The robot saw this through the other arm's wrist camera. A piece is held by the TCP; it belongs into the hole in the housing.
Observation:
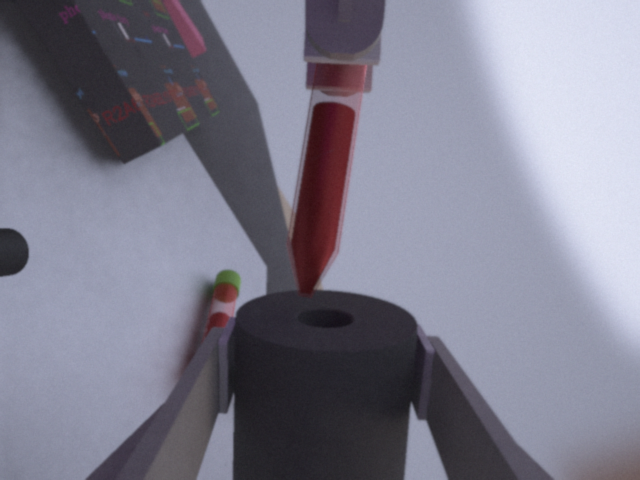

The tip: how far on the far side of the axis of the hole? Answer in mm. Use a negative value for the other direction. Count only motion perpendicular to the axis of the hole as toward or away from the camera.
0.6
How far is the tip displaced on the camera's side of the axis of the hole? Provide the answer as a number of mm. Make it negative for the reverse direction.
-0.6
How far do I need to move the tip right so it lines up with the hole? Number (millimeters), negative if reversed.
5.3
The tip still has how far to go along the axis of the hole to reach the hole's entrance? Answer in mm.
4.9 mm
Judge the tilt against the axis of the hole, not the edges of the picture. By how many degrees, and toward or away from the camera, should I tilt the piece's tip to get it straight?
14 degrees, away from the camera.
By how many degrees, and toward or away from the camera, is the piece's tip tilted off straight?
14 degrees, toward the camera.
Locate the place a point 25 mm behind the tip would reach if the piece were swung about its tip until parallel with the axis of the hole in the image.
(309, 198)
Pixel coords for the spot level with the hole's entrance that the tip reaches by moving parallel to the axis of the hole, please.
(304, 315)
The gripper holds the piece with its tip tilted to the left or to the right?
The tip is tilted to the left.
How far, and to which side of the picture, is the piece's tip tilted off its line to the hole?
6° to the left
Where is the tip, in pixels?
(305, 296)
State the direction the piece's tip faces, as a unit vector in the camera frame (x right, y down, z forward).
[-0.15, 0.98, -0.10]
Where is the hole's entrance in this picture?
(324, 317)
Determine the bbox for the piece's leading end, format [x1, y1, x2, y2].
[298, 295, 311, 297]
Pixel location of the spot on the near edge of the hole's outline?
(325, 327)
